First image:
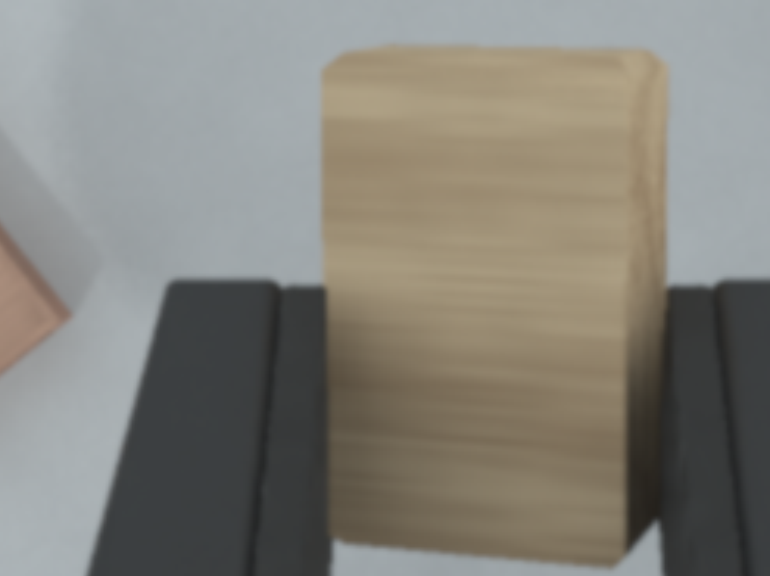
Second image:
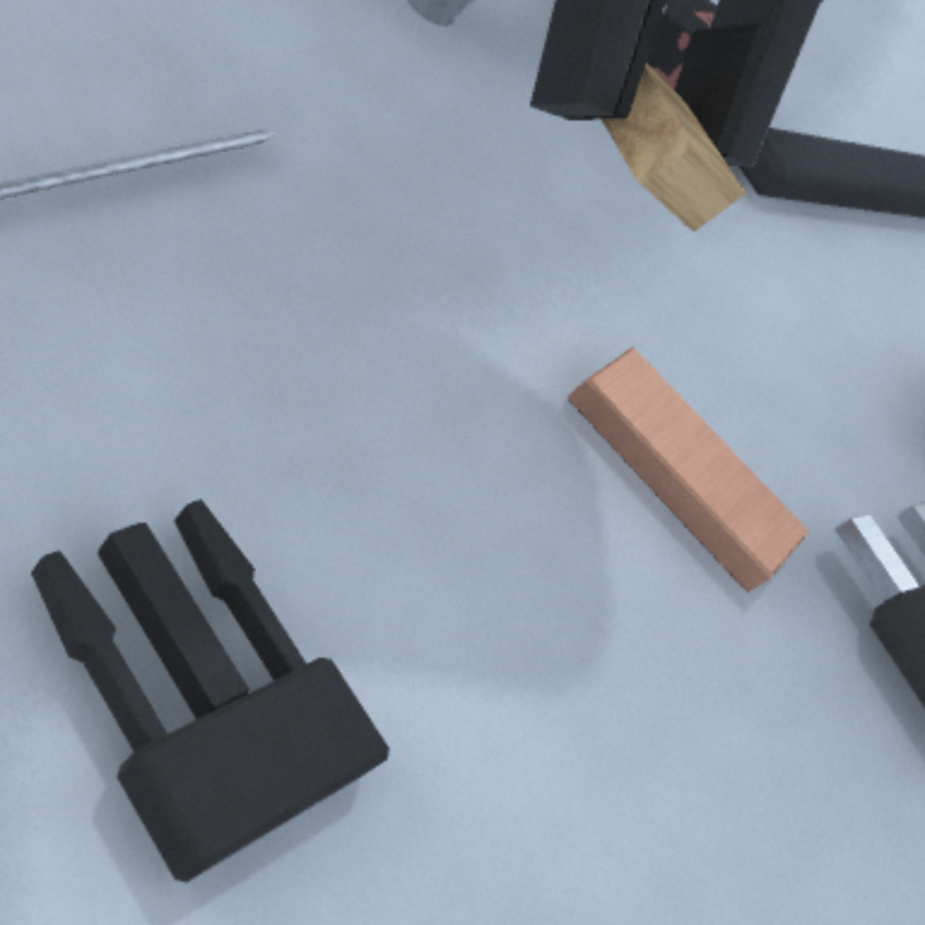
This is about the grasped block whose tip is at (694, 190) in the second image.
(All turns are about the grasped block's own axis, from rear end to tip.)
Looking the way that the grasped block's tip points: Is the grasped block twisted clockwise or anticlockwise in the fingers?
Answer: Anticlockwise

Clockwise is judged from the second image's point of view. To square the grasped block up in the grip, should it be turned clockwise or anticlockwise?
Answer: Anticlockwise

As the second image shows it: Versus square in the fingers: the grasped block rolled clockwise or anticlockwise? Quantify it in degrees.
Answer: Clockwise, 18°

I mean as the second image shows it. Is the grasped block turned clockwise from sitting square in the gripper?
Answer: Yes
